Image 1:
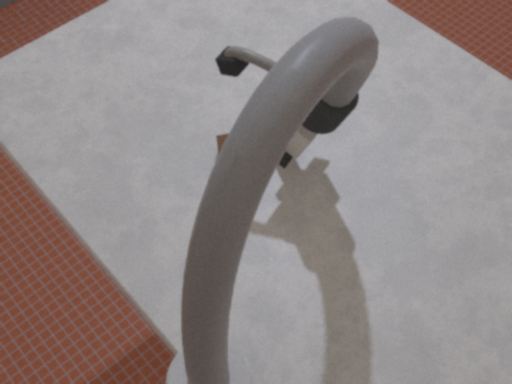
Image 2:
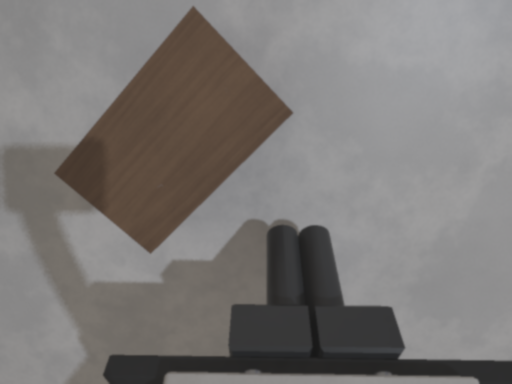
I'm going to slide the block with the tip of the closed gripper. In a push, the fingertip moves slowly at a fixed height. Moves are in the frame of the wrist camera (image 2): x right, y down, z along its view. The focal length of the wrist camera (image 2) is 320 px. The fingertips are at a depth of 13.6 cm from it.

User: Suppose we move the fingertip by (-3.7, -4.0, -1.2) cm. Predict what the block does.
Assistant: It slides, and turns counterclockwise by about 10° (seen from above).
